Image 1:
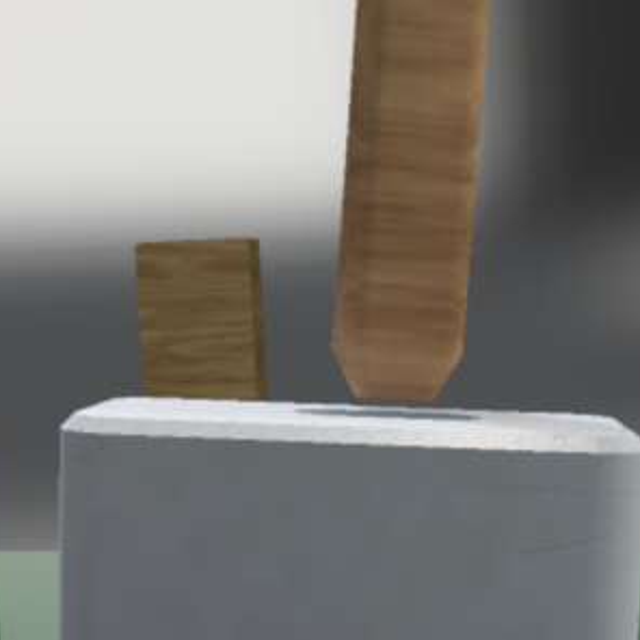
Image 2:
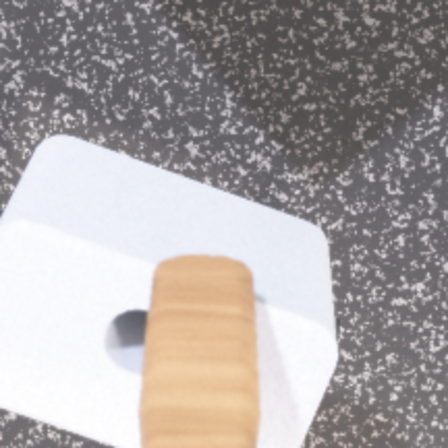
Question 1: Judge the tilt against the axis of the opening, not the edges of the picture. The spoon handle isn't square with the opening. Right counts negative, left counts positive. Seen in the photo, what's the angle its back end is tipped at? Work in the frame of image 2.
-2°
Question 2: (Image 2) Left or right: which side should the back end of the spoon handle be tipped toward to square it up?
Left
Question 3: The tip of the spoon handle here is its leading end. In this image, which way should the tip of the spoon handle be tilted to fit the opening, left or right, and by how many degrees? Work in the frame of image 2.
Right, 2 degrees
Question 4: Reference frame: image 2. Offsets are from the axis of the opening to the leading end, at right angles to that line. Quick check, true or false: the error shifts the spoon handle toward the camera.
True
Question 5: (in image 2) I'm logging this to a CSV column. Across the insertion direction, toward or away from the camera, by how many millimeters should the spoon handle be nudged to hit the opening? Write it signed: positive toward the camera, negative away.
-11.7
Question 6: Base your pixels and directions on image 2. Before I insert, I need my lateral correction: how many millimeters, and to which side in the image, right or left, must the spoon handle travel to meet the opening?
2.9 mm, left
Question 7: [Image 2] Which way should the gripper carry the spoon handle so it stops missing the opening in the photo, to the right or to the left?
It should carry it to the left.
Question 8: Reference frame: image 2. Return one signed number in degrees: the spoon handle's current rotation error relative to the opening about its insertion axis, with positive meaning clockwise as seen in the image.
-19
